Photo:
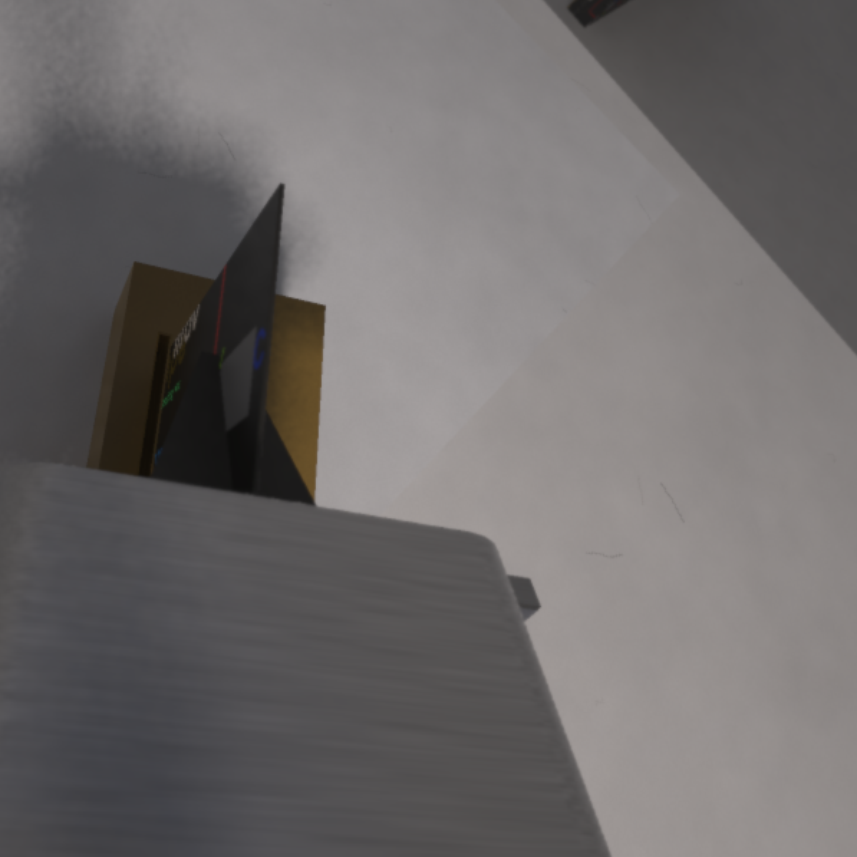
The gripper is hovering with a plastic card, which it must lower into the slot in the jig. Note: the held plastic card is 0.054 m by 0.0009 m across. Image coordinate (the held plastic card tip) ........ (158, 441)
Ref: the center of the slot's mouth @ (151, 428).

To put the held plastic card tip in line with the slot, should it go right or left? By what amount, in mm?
Left, 1.1 mm
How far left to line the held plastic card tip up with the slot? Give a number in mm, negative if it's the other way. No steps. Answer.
1.1
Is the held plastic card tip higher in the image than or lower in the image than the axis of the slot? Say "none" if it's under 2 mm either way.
Lower
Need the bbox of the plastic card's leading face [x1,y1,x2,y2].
[142, 351, 172, 540]
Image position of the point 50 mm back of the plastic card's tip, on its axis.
(209, 389)
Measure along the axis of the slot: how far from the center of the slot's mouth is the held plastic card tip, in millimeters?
5.1 mm
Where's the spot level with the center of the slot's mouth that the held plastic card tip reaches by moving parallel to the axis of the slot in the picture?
(154, 445)
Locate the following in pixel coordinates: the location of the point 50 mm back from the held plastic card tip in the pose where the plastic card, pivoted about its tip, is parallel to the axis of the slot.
(209, 389)
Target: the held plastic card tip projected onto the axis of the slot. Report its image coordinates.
(155, 424)
